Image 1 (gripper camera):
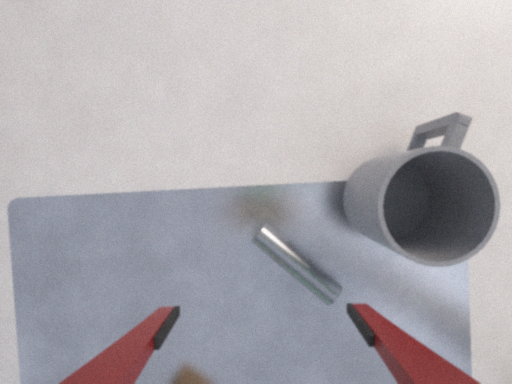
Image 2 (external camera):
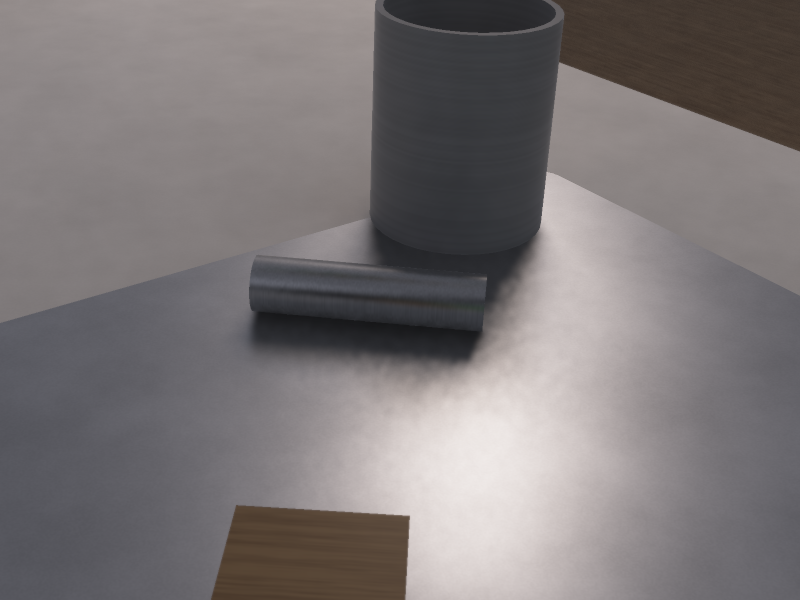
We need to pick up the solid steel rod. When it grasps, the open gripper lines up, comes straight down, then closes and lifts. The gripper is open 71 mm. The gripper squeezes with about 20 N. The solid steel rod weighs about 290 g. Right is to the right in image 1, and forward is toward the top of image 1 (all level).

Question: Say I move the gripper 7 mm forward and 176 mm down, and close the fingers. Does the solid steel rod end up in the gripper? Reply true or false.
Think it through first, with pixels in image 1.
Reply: Open fingertips: [223, 232] and [300, 231]
Their height above the table: 14 mm
Way in: clear.
The fingers overlap it by 9 mm from their tips.
They meet a corner or a slope.
That's too steep for friction to hold.
Answer: false
